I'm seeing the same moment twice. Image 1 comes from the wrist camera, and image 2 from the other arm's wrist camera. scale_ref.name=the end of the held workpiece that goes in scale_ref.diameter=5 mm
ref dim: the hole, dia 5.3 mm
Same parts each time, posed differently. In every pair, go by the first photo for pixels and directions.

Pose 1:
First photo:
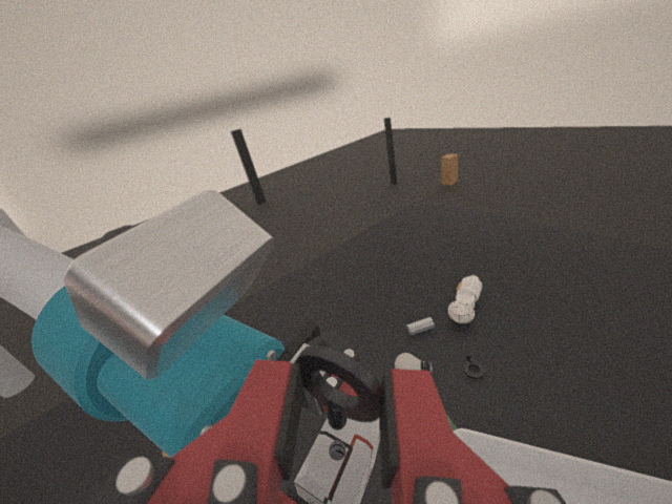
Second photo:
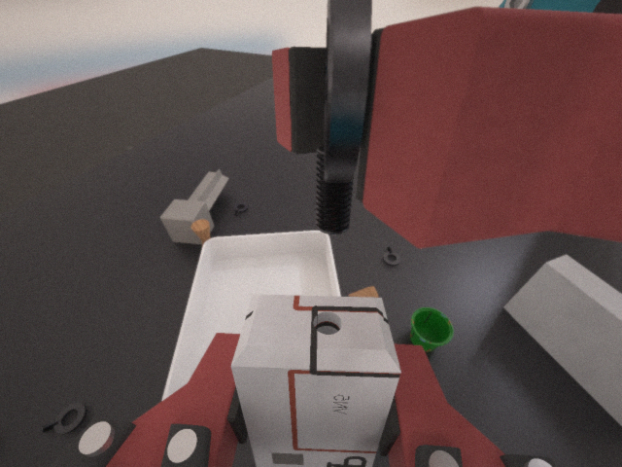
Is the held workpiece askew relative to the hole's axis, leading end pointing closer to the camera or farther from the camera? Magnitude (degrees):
0°
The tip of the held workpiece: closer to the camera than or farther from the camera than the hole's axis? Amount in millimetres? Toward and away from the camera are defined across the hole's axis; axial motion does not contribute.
0.0 mm
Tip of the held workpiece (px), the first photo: (337, 420)
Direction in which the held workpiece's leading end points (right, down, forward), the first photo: [0.00, 0.79, 0.61]

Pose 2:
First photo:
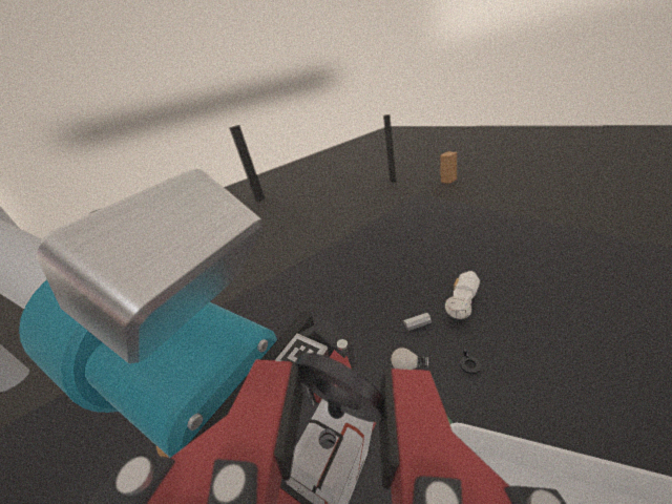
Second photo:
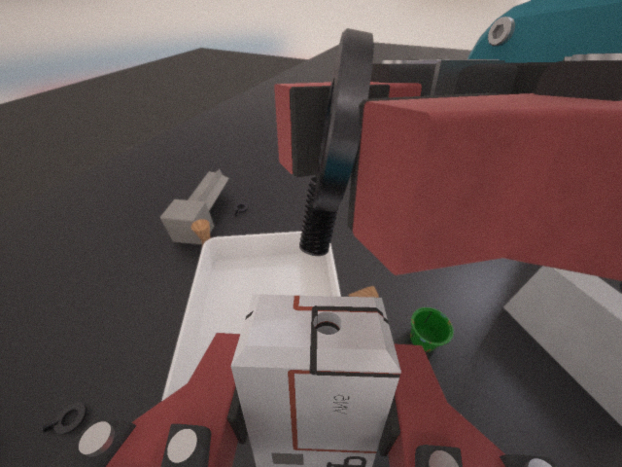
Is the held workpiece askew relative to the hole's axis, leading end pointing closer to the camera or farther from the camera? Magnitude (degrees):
Farther, 10°
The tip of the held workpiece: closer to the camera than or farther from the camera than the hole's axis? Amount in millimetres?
Farther, 1.6 mm
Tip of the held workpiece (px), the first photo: (336, 408)
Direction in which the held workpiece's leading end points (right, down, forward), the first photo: [-0.02, 0.66, 0.75]
